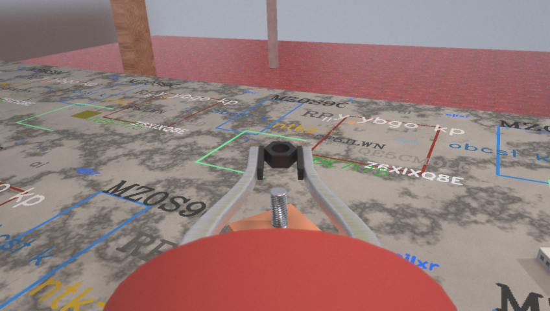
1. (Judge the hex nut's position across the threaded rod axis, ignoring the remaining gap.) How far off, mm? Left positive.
-1.3 mm
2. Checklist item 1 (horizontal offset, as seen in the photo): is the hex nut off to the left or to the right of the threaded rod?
Right
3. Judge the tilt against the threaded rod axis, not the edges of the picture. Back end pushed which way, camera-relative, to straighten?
Away from the camera.
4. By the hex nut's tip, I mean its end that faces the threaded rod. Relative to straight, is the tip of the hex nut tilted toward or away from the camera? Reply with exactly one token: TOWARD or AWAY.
AWAY
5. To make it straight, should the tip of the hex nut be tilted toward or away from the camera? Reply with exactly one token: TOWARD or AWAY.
TOWARD
